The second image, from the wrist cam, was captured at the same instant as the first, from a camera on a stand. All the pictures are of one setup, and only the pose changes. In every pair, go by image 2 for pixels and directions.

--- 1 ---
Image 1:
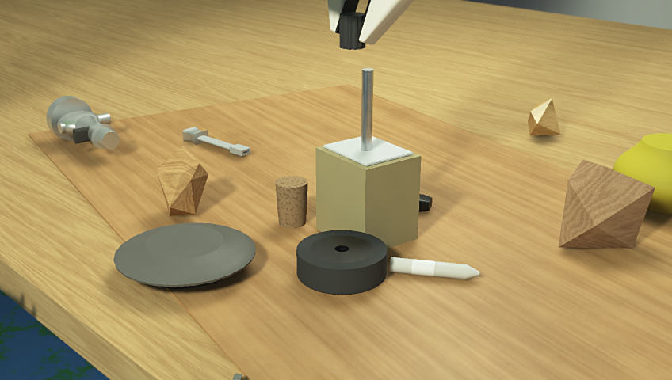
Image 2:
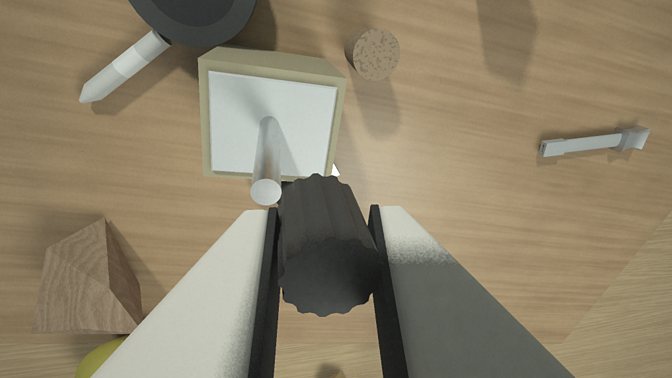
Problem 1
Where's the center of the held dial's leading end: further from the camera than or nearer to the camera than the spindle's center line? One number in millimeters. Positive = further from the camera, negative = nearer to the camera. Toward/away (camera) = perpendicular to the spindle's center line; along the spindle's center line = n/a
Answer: -2.3
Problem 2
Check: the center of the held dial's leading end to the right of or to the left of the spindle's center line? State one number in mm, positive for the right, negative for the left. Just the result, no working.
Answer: 10.7
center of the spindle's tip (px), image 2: [266, 192]

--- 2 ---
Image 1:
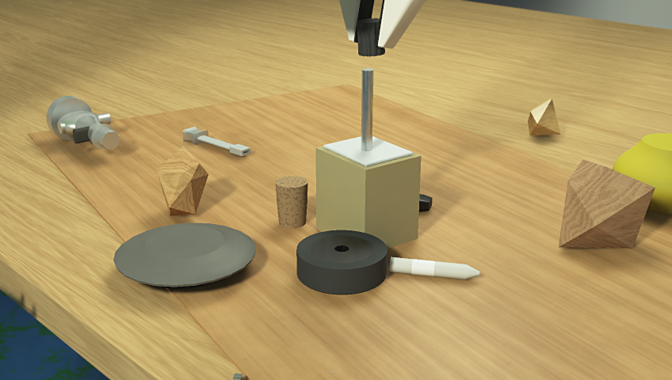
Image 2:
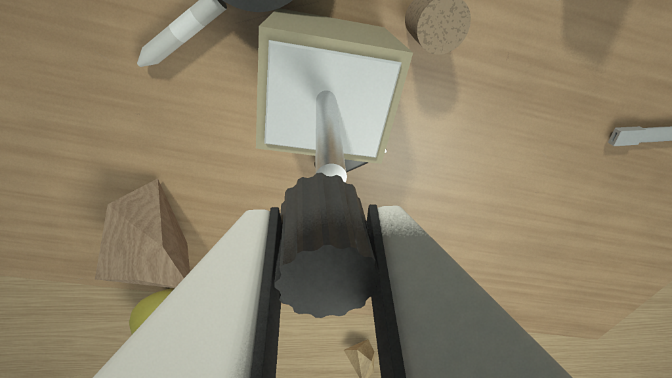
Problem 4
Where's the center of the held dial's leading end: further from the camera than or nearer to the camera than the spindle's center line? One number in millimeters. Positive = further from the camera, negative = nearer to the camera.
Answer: 0.7
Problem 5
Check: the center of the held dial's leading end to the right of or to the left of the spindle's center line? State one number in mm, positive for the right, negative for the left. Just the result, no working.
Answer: -2.3
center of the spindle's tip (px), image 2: [331, 177]

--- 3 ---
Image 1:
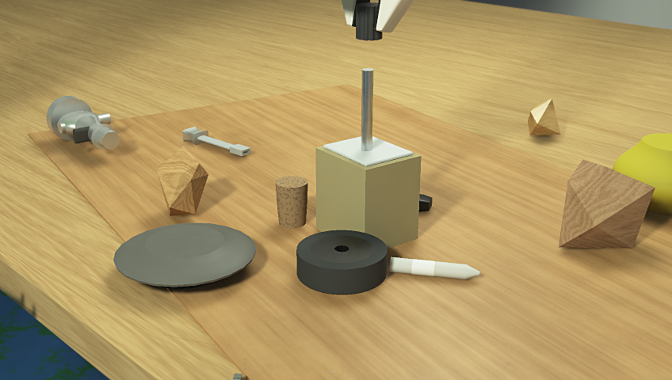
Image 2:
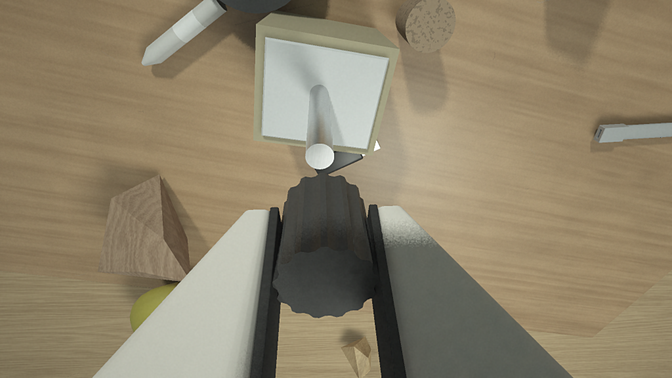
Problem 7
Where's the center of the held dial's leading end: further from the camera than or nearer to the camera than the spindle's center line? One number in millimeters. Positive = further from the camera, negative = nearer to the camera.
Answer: 1.5
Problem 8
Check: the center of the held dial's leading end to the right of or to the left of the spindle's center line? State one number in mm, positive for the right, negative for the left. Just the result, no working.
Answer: 0.8
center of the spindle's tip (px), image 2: [319, 156]
